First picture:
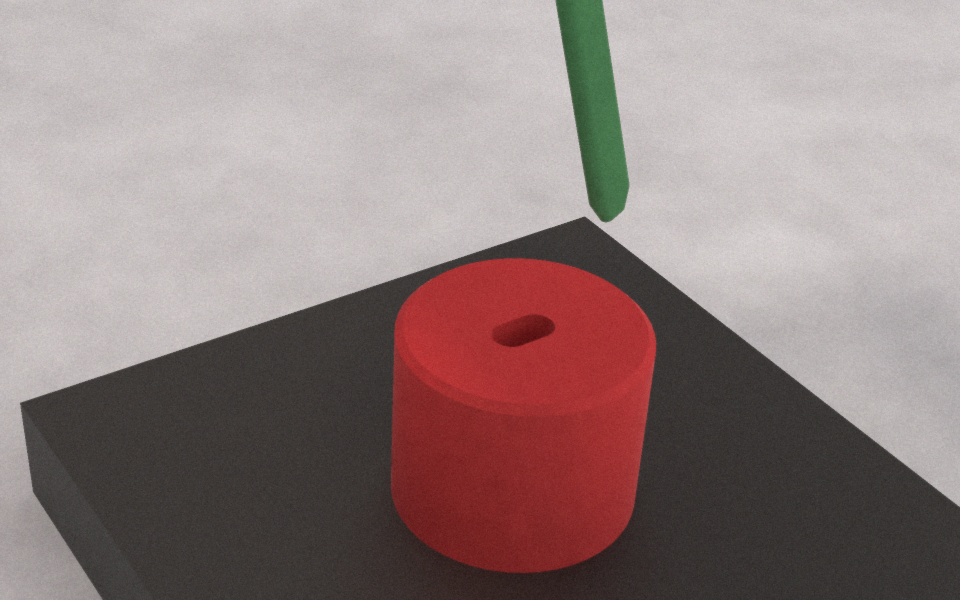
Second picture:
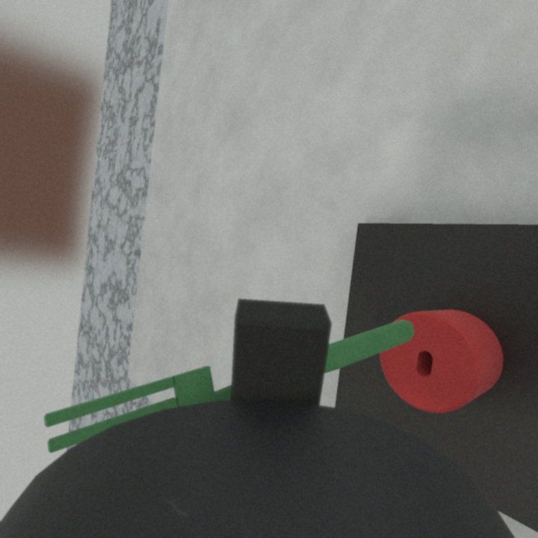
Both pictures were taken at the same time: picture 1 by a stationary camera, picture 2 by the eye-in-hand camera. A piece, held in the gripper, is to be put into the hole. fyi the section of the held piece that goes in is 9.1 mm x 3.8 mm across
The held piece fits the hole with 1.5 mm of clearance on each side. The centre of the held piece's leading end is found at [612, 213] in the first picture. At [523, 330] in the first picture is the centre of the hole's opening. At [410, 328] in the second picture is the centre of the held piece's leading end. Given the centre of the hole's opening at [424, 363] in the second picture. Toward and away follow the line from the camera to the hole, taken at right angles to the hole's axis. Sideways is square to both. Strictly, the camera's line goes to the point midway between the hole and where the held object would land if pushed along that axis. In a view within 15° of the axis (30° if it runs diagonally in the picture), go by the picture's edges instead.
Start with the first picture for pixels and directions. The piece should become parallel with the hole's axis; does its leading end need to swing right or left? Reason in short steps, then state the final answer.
Leading end at [612, 213]
30 mm back along its center line: [588, 57]
If it were straight, that would be at [630, 55]
The difference has a component of 42.3 px left
At about 6.25 px/mm, that's 42.3 / 6.25 = 6.8 mm
Its back end leans asin(6.8 / 30) = 13° that way, so its leading end points right
Answer: Left
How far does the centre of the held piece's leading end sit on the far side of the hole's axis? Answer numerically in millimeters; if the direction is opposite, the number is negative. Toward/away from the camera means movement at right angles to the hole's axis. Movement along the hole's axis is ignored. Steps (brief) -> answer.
The first picture: leading end at [612, 213], hole at [523, 330]
The second picture: leading end at [410, 328], hole at [424, 363]
Let g be the gap along the axis, d the offset away from the first picture's camera, and s the offset to the right in the first picture
s ≈ 13.2 mm
In the first picture it looks 21.1 mm out along the axis: 0.81 g + 0.59 d - 0.02 s = 21.1
In the second picture it looks -14.8 mm across the axis (down is positive): -0.96 d - 0.28 s = -14.8
Solving: g = 18.0 mm, d = 11.6 mm
Answer: 11.6
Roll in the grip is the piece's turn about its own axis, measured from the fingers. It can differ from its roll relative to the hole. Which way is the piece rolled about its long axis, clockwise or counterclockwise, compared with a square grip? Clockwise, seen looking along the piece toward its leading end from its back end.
Counterclockwise
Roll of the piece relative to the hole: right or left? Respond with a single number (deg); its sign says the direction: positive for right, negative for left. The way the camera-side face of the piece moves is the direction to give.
16
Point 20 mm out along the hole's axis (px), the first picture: [531, 232]
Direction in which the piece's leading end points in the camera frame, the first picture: [0.18, 0.81, 0.57]
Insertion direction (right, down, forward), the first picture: [-0.05, 0.82, 0.58]
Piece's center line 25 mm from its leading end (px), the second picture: [372, 342]
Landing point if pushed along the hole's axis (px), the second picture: [428, 325]
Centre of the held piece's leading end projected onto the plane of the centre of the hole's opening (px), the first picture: [602, 299]
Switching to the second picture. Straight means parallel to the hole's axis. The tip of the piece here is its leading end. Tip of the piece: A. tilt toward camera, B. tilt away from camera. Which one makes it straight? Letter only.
B
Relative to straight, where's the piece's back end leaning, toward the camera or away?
It's leaning away from the camera.
